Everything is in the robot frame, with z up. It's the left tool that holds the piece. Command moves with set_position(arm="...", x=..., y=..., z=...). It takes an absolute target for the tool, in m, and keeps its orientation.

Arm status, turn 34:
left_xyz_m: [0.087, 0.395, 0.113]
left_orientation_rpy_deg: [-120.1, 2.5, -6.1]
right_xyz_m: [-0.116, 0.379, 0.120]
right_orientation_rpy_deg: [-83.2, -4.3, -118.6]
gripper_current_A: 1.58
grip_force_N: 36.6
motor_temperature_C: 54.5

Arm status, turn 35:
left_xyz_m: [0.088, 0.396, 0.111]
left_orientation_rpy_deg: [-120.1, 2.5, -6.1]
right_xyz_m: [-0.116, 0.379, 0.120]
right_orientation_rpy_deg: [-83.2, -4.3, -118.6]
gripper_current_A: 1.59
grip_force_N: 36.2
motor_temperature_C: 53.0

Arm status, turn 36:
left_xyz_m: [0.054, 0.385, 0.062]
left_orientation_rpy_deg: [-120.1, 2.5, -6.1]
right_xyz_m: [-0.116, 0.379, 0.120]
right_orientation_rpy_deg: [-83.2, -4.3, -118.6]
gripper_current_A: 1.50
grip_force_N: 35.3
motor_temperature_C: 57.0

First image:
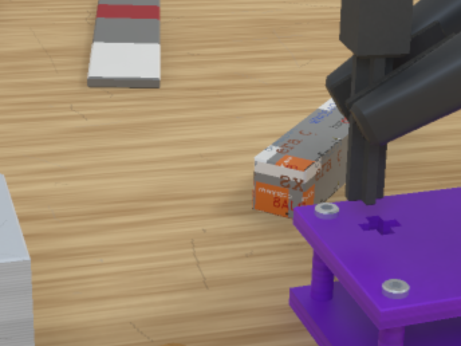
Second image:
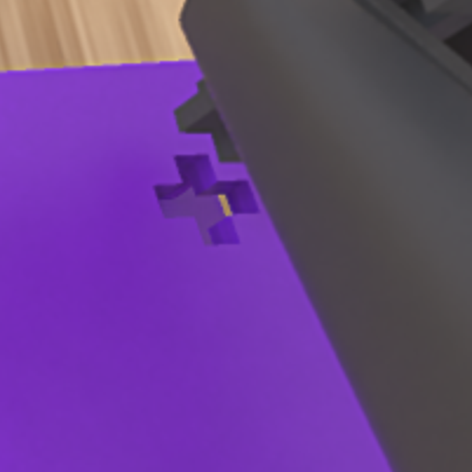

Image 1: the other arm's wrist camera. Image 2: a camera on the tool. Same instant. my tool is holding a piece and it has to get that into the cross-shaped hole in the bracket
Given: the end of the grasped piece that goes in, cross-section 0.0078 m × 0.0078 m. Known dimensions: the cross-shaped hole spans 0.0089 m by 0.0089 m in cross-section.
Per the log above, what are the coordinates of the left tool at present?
[0.054, 0.385, 0.062]
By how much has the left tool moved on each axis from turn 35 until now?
[-0.034, -0.011, -0.049]
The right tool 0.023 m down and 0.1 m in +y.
set_position(arm="right", x=-0.116, y=0.479, z=0.097)
